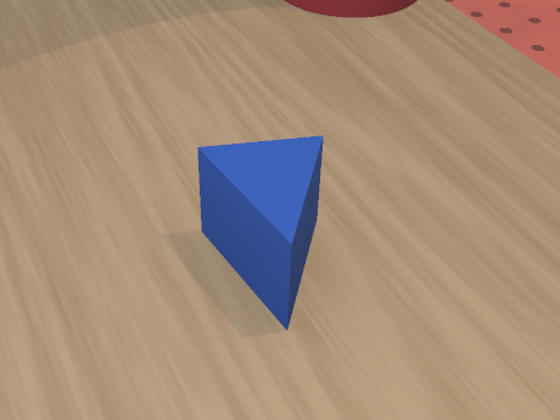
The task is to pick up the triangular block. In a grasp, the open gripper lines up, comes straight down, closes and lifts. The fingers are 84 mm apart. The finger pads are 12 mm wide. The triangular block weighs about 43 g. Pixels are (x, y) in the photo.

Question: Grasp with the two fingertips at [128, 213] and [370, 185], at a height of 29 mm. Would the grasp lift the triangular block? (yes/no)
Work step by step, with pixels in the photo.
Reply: Way in: clear.
The fingers overlap it by 11 mm from their tips.
Width at the pads: 33 mm
Once gripped, the pads press on it about 25° from head-on.
Weight: about 43 g
Center of mass: [269, 216], 1 mm horizontally from the middle of where it's gripped
The pads can hold that.
Answer: yes
